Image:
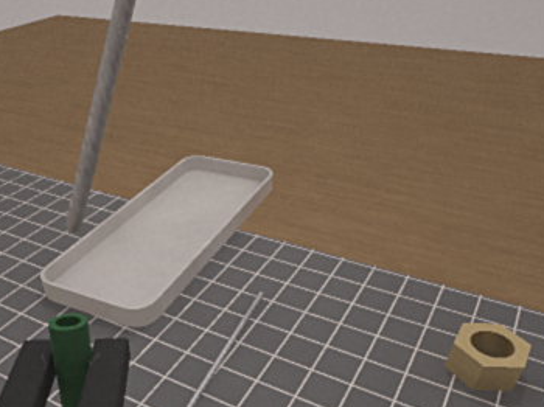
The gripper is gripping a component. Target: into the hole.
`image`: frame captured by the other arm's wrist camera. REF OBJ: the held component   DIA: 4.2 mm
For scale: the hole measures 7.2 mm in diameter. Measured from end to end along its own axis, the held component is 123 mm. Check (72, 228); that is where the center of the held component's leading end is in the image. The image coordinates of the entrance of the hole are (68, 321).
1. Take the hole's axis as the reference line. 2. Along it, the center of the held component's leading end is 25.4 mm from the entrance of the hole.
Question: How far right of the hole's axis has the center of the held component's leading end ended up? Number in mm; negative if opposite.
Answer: 4.5
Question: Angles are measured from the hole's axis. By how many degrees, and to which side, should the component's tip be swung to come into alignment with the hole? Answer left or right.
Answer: 18.5 degrees, right
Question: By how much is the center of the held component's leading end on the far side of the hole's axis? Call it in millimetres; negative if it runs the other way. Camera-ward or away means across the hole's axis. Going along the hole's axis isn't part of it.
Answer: 0.6
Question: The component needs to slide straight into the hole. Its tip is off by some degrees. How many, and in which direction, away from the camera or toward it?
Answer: 9.2 degrees, away from the camera.
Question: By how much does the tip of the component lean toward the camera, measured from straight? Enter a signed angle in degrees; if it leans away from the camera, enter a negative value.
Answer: -9.2°
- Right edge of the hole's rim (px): (81, 319)
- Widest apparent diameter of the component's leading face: 17 px
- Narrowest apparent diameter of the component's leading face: 6 px
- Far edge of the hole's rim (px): (67, 316)
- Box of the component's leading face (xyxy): [64, 224, 80, 232]
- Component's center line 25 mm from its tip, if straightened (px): (59, 122)
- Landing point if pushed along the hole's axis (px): (84, 318)
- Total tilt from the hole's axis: 20.6°
